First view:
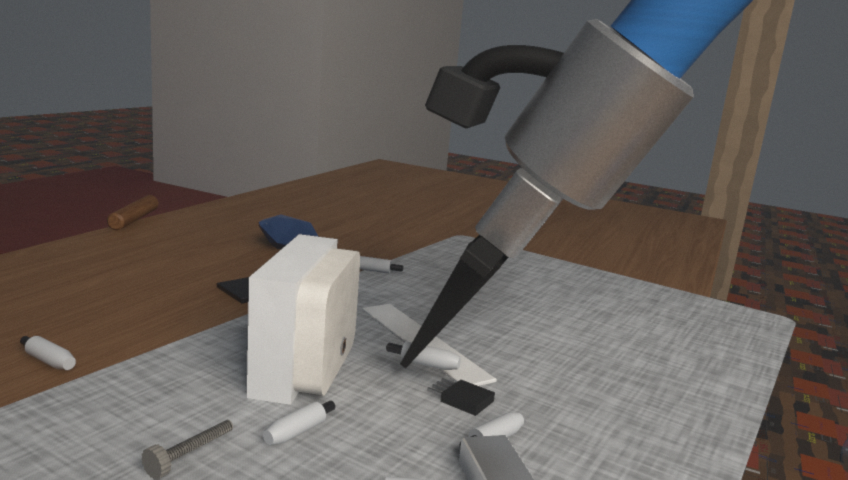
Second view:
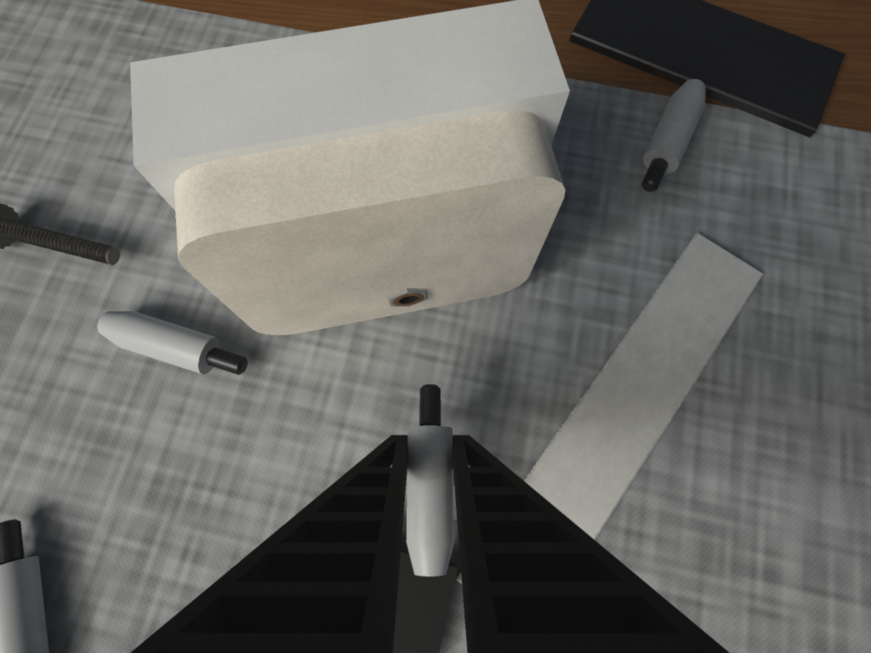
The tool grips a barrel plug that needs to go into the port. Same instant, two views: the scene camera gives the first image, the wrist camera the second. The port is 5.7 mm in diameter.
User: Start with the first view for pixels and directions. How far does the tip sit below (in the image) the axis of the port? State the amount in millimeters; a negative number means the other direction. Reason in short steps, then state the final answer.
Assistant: Tip at (387, 346), port at (344, 346)
Gap along the axis ≈ 25.8 mm
Pushed straight in, it lands at (344, 340)
Its miss has a component of 5.6 px up in the image
Scale that way ≈ 1.7 px/mm
Offset = 5.6 / 1.7 = 3.3 mm
So: -3.3

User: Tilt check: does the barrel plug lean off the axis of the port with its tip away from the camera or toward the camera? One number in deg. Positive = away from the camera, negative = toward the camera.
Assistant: 11
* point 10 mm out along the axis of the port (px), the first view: (360, 348)
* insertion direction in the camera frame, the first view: [-0.99, -0.12, 0.10]
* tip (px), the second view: (430, 385)
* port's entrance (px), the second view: (408, 299)
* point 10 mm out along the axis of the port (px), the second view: (415, 333)
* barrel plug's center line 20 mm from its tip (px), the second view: (430, 465)
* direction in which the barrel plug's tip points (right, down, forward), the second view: [0.00, -0.95, 0.31]
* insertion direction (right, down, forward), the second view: [-0.20, -0.93, 0.30]
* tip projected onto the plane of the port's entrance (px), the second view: (411, 295)

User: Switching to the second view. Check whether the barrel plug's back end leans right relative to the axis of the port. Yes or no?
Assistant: no

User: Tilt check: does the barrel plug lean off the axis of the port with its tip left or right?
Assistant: right
